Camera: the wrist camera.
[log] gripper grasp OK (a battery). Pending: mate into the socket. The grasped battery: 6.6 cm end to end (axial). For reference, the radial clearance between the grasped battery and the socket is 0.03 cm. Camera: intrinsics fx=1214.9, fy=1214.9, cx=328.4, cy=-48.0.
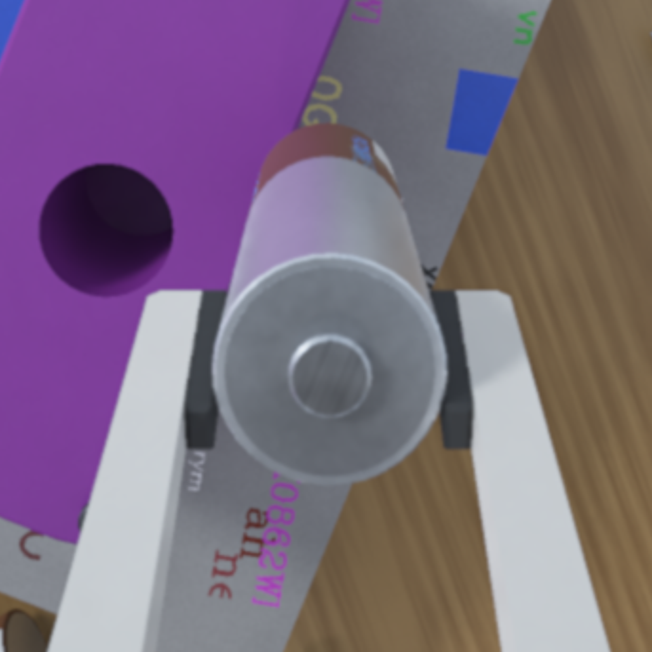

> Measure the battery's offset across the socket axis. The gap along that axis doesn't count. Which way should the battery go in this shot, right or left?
It should go left.

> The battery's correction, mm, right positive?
-30.7 mm

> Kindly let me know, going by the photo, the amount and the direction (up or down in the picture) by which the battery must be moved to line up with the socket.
Down, 7.5 mm
